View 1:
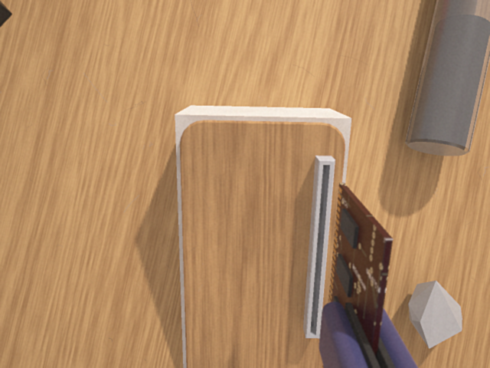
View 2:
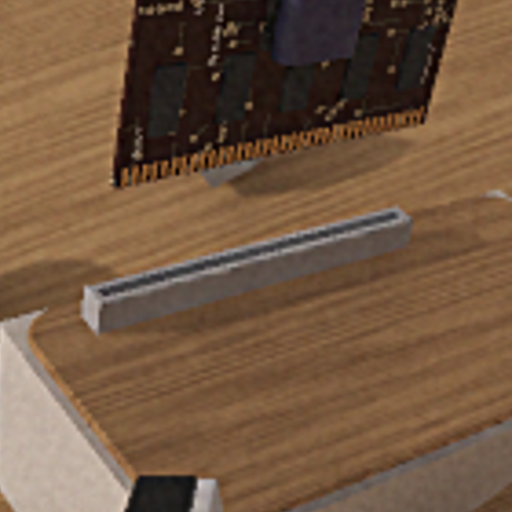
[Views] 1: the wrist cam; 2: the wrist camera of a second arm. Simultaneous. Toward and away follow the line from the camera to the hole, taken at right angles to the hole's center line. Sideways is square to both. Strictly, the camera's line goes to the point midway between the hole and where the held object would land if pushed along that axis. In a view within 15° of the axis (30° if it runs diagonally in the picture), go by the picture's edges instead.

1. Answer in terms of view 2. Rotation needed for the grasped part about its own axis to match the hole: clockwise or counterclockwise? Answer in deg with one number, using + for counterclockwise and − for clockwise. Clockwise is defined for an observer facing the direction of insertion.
0
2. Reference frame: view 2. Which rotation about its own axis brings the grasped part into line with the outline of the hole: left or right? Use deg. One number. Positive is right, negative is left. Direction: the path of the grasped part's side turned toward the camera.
0
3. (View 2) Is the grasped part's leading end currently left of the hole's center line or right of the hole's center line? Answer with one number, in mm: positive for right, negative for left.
-0.3
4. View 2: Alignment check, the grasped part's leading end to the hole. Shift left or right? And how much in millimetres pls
right, 0.3 mm
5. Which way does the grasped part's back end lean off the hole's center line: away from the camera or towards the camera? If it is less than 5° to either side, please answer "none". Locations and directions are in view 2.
none
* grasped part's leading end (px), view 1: (331, 287)
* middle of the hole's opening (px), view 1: (319, 255)
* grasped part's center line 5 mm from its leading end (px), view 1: (335, 295)
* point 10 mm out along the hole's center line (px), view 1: (324, 268)
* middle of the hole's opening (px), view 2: (261, 250)
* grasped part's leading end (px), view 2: (279, 151)
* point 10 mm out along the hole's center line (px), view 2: (269, 208)
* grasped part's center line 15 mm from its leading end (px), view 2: (293, 81)
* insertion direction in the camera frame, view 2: [-0.25, 0.79, 0.55]
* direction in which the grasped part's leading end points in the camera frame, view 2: [-0.25, 0.79, 0.55]
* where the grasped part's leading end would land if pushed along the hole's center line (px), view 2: (259, 250)
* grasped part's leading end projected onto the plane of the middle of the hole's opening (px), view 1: (319, 255)
